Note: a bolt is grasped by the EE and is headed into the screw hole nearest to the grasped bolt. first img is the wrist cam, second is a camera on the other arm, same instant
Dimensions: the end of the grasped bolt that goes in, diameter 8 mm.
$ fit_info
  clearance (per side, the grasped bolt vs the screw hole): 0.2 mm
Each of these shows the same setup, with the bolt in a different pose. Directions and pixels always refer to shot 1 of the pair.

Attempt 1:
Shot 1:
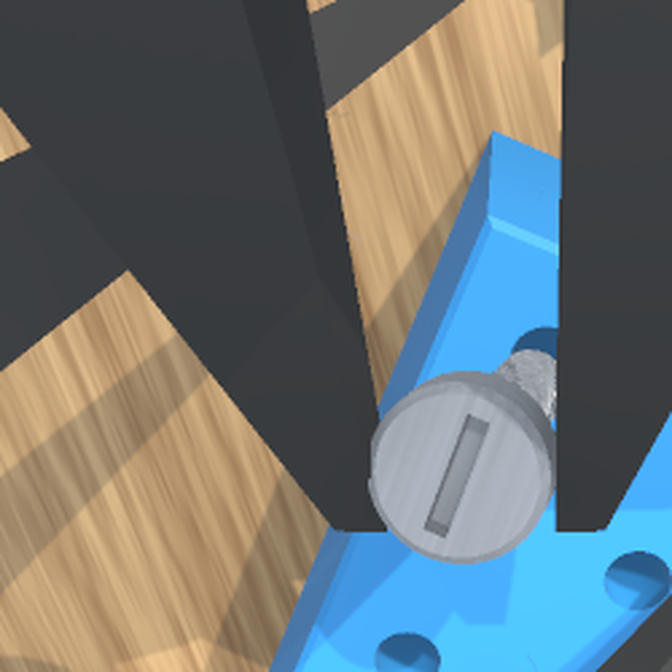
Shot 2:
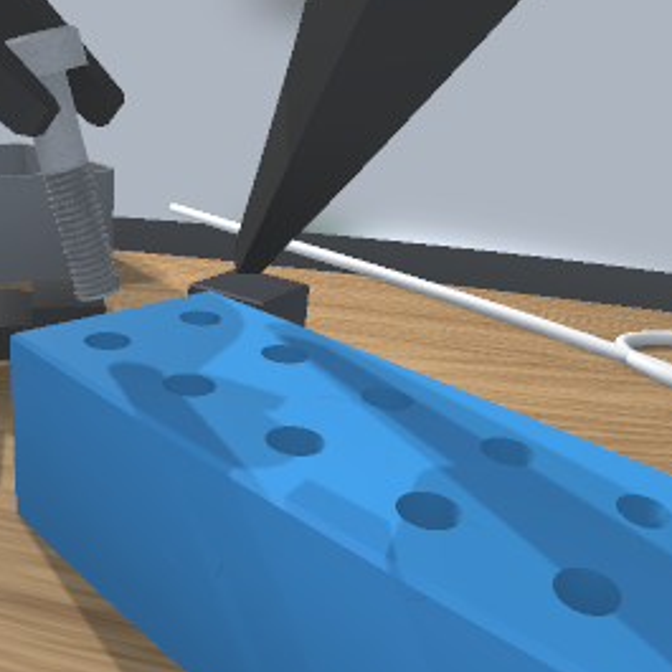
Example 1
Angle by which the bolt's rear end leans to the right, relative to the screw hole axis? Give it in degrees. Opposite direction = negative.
-8.0
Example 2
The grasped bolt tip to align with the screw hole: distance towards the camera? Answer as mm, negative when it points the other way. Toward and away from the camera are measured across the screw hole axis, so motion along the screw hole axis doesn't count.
-0.9
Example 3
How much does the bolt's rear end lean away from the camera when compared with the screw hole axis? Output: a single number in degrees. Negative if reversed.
-12.8
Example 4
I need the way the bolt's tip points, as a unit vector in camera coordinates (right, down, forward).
[0.13, -0.28, 0.95]

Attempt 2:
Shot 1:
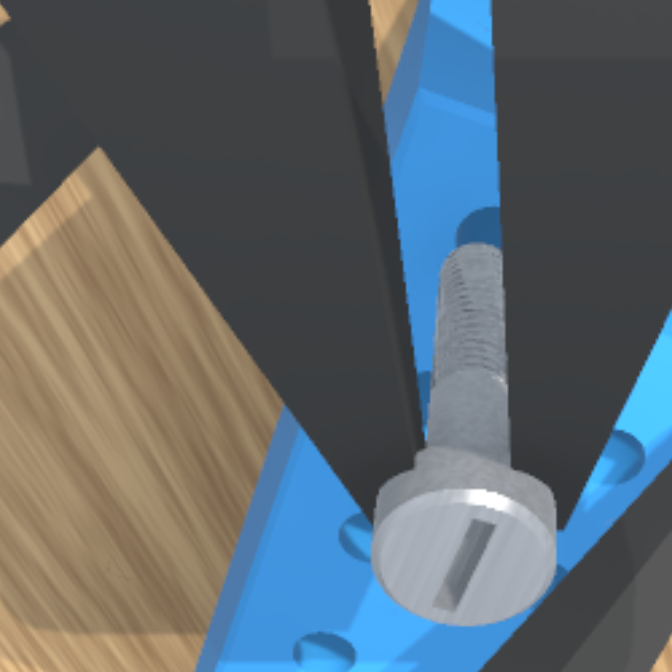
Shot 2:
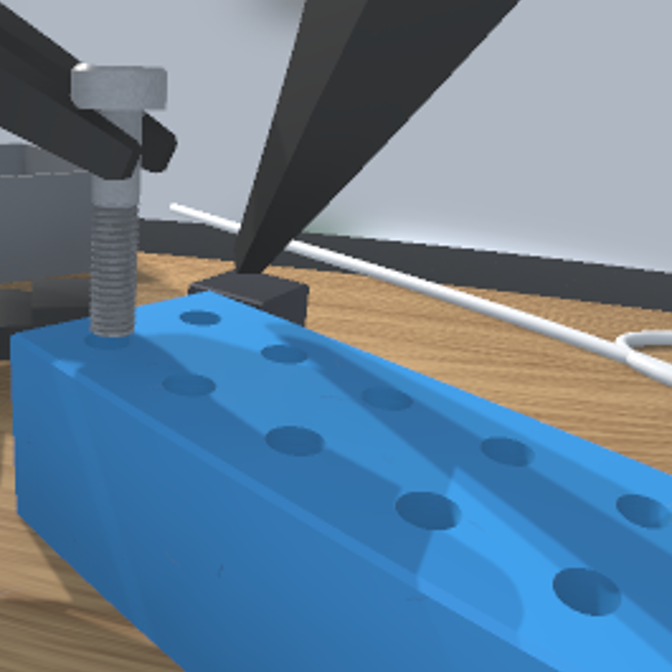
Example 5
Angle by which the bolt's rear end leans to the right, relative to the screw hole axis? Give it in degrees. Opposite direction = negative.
0.6
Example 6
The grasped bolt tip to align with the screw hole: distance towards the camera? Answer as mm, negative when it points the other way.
2.1
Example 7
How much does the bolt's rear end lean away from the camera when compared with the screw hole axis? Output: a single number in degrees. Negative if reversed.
0.0
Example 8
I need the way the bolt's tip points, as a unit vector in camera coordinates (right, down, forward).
[0.00, -0.68, 0.73]
